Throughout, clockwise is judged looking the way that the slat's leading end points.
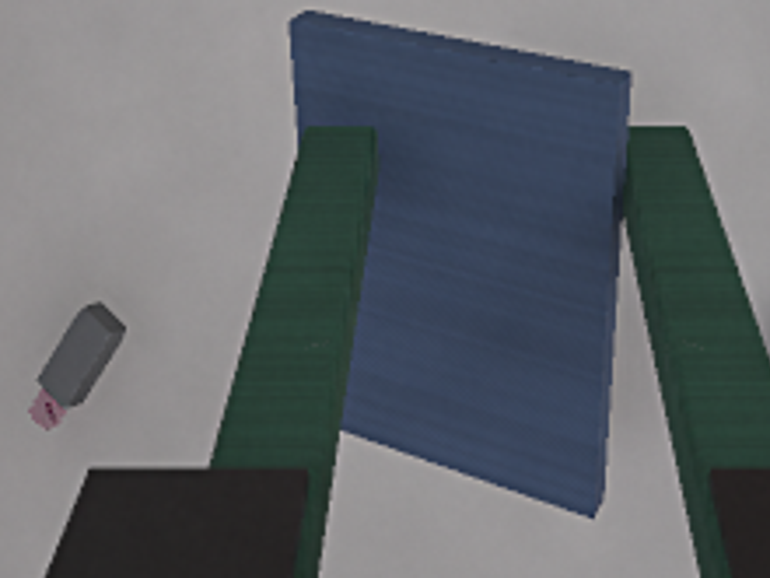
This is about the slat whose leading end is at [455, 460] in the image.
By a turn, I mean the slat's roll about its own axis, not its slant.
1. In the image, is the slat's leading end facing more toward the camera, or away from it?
away
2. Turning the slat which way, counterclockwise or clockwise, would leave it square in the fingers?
counterclockwise
